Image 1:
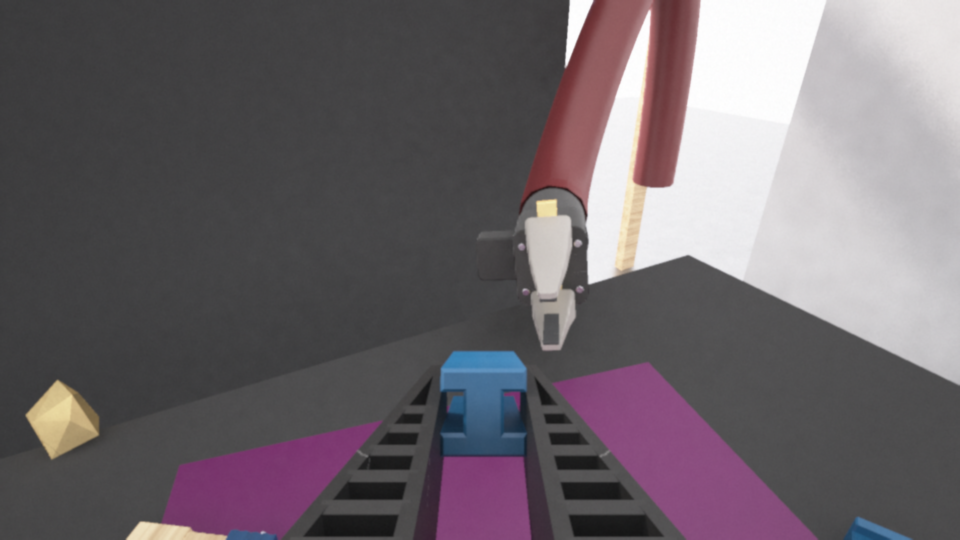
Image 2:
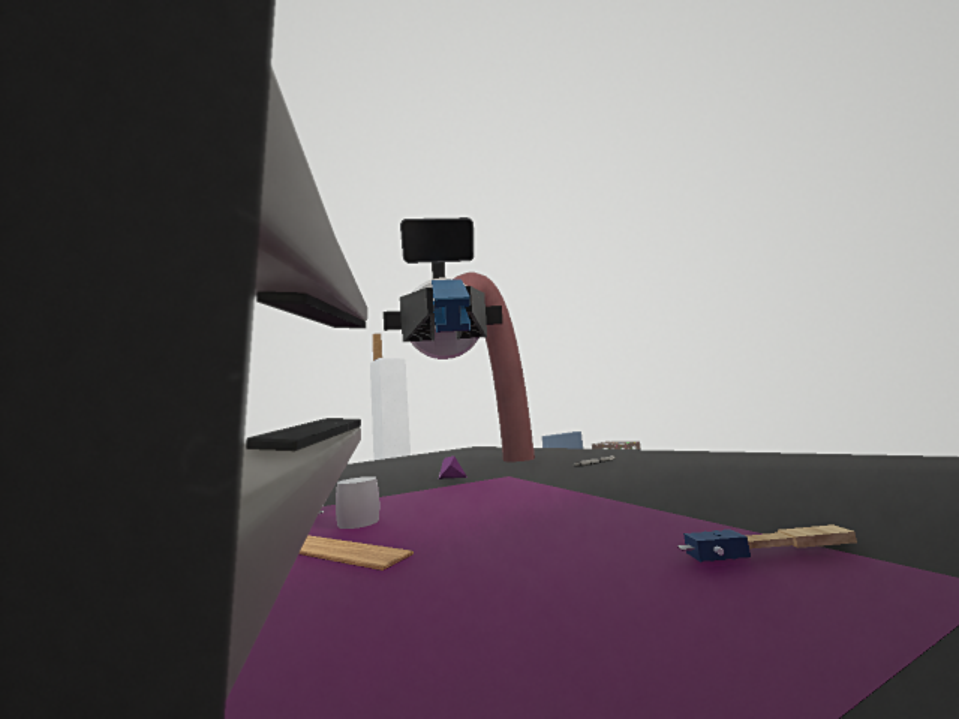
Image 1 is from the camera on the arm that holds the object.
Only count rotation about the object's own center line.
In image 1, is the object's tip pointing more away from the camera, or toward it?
away
